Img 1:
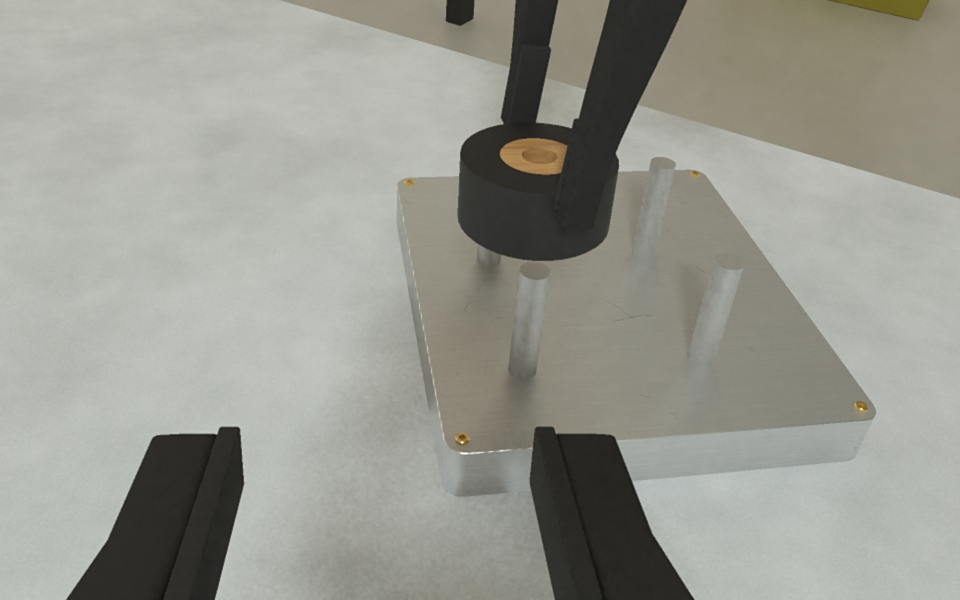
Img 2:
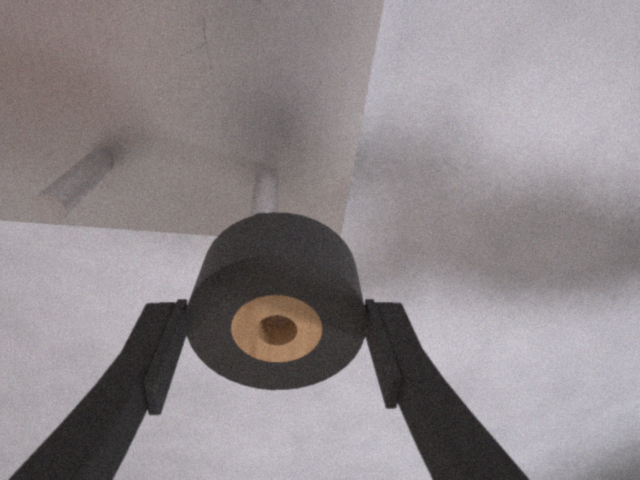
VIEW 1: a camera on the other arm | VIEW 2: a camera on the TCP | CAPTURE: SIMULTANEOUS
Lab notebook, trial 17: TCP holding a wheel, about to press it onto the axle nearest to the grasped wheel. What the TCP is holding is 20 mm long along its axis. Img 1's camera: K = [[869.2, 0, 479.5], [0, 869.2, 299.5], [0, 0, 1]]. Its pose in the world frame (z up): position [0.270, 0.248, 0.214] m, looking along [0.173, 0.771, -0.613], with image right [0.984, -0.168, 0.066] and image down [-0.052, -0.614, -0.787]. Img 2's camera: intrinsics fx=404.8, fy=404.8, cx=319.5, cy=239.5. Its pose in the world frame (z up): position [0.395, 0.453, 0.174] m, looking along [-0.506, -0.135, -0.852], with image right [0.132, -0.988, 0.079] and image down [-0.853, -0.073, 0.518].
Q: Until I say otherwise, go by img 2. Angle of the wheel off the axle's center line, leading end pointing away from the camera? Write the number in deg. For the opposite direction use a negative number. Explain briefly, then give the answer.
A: Leading end at x=280, y=278
20 mm back along its center line: x=277, y=329
If it were straight, that would be at x=280, y=329
The difference has a component of 0.3 px further from the camera
At about 3.14 px/mm, that's 0.3 / 3.14 = 0.1 mm
Its back end leans asin(0.1 / 20) = 0° that way
=> 0

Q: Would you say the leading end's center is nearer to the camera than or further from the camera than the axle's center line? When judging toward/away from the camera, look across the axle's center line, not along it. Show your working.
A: Img 2: leading end at x=280, y=278, axle at x=263, y=225
Img 1: leading end at x=533, y=221, axle at x=535, y=270
Let g be the gap along the axis, d the offset away from img 2's camera, and s the offset to the right in img 2
s ≈ 5.9 mm
In img 2 it looks 14.4 mm out along the axis: 0.49 g + 0.87 d - 0.04 s = 14.4
In img 1 it looks 13.7 mm out along the axis: 0.81 g - 0.19 d - 0.55 s = 13.7
Solving: g = 22.0 mm, d = 4.5 mm
=> Further

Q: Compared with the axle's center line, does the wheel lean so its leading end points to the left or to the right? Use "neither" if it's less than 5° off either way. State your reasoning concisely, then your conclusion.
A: Leading end at x=280, y=278
20 mm back along its center line: x=277, y=329
If it were straight, that would be at x=280, y=329
The difference has a component of 3.4 px to the left
At about 4.25 px/mm, that's 3.4 / 4.25 = 0.8 mm
Its back end leans asin(0.8 / 20) = 2° that way, so its leading end points to the right
=> neither

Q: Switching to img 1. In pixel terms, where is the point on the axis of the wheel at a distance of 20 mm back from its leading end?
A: x=539, y=156

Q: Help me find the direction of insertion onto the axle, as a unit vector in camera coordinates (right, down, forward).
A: [-0.07, 0.79, 0.61]

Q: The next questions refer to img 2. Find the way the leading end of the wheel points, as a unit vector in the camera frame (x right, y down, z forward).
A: [-0.04, -0.52, 0.85]

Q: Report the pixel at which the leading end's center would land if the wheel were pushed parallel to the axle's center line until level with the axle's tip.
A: x=281, y=238

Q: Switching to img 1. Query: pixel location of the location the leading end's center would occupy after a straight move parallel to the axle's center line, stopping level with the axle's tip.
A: x=525, y=283

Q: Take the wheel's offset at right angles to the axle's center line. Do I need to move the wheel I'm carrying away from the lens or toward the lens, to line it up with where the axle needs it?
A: I need to move it away from the lens.

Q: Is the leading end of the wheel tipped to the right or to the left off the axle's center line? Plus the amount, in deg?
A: Right, 1°
